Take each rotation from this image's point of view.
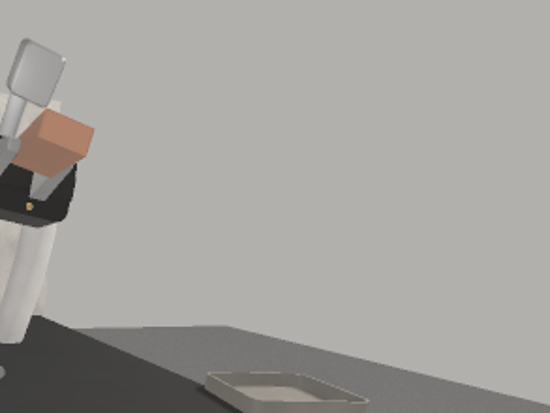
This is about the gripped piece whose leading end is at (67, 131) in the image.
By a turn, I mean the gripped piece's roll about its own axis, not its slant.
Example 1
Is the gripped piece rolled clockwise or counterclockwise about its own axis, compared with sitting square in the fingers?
Clockwise
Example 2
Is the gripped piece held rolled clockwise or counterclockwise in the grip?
Clockwise
